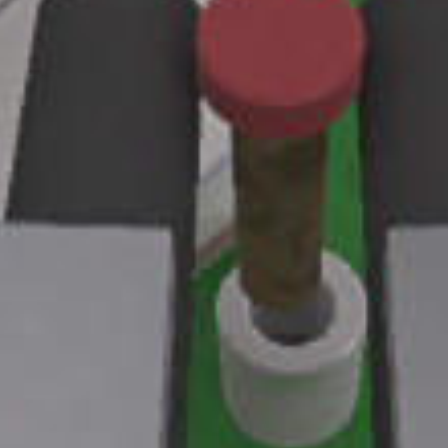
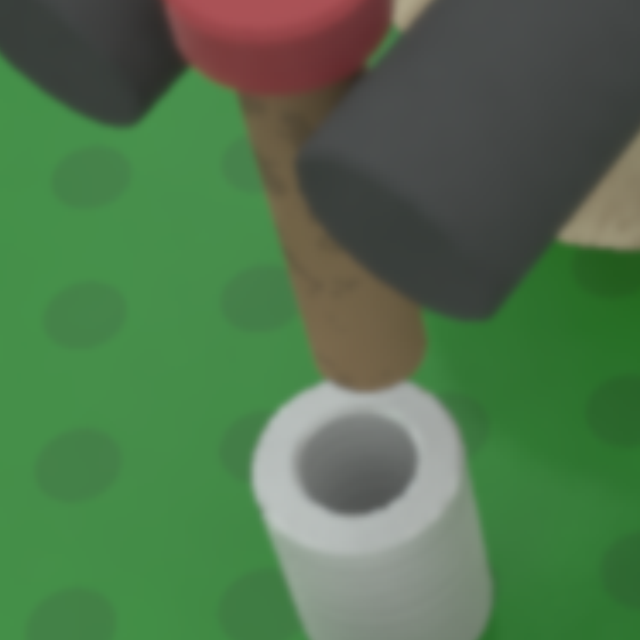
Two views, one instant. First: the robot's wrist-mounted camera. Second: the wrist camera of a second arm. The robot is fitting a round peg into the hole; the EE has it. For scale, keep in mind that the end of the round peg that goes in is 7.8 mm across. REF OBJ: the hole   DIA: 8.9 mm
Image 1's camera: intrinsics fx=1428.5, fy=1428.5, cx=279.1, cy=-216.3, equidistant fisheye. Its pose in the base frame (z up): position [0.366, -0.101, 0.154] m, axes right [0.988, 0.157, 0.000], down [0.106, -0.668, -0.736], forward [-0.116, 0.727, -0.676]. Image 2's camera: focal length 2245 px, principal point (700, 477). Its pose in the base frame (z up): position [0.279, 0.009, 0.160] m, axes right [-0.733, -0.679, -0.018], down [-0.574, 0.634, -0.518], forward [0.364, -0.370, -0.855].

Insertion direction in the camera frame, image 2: [0.02, 0.52, 0.86]
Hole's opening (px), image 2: (357, 460)
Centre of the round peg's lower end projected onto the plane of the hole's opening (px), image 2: (394, 441)
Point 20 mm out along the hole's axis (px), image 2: (311, 299)
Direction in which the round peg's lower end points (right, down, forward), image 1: [0.00, 0.74, 0.68]
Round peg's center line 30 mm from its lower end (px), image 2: (297, 60)
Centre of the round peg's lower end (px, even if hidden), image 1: (279, 279)
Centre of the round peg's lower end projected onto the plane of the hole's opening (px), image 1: (279, 329)
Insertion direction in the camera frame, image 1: [0.00, 0.74, 0.68]
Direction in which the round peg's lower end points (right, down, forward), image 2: [0.02, 0.52, 0.86]
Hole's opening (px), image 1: (292, 306)
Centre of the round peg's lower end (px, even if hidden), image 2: (372, 355)
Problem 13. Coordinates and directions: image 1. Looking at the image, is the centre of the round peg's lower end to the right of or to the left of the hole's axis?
Left
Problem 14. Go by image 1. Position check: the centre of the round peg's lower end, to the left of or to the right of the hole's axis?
Left
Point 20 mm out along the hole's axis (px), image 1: (293, 208)
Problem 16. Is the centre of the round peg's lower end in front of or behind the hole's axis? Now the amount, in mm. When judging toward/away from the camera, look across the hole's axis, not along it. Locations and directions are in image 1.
In front, 2.7 mm
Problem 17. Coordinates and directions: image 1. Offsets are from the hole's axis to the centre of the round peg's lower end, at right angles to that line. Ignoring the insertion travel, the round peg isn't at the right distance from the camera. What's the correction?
Move it farther from the camera.
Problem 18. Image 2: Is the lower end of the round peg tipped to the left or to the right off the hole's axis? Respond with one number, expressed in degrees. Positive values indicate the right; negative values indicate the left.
0
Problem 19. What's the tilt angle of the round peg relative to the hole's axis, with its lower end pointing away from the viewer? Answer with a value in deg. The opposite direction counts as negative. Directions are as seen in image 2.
0
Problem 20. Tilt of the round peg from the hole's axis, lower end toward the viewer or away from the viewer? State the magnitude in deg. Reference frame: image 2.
0°
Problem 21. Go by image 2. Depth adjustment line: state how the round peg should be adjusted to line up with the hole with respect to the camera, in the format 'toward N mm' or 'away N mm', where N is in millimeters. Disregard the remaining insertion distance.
toward 0.7 mm
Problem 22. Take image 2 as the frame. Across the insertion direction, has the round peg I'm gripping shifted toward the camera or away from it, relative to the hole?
It has shifted away from the camera.
